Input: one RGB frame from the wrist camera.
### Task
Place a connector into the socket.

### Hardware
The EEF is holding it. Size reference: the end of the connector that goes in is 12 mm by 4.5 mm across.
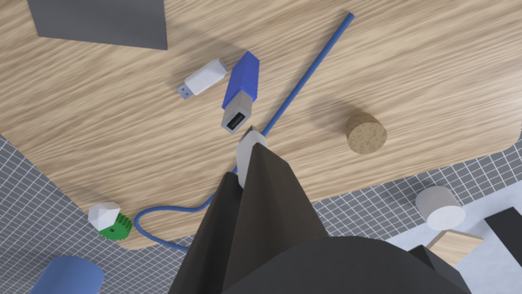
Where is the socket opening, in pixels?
[235, 121]
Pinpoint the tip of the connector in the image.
[248, 134]
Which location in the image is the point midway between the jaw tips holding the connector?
[255, 168]
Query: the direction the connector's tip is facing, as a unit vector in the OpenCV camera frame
[-0.11, -0.46, 0.88]
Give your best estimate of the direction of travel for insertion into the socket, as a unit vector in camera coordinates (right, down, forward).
[0.03, -0.57, 0.82]
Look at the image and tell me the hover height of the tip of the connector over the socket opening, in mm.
8.3 mm
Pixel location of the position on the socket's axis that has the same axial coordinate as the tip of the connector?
[234, 128]
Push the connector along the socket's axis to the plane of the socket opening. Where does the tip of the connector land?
[249, 126]
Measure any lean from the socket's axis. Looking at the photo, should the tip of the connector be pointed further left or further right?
It should be pointed further right.
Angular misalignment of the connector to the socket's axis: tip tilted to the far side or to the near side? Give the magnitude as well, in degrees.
Far side, 8 degrees
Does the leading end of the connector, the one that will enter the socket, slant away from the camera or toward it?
away
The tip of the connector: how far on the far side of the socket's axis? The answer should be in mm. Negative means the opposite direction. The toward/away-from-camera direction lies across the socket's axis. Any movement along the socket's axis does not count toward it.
2.5
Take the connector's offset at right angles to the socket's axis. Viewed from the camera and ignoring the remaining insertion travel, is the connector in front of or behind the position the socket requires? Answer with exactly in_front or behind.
behind
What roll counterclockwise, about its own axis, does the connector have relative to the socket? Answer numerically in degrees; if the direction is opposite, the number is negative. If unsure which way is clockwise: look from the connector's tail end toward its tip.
1
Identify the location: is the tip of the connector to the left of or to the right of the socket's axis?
Right
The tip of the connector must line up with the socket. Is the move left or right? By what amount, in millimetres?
Left, 8.0 mm
